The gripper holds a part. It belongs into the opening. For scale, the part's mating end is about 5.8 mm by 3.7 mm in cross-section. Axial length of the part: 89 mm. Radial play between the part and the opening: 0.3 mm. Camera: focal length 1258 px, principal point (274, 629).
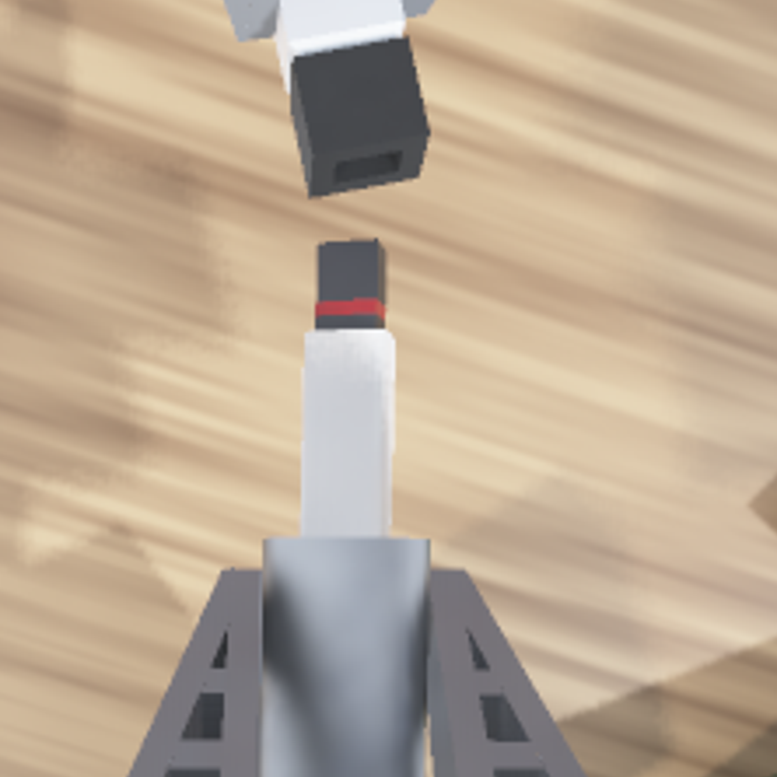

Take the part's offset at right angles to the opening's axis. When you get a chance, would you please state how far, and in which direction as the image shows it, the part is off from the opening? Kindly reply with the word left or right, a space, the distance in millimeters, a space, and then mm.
left 2.9 mm

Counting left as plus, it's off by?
2.9 mm

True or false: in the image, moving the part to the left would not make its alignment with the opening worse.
False

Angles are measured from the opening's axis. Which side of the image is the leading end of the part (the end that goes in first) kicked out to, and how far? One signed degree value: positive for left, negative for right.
-13.5°

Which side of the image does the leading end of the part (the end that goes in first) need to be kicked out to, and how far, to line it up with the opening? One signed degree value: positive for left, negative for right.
13.5°

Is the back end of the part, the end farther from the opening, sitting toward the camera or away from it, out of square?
Away from it
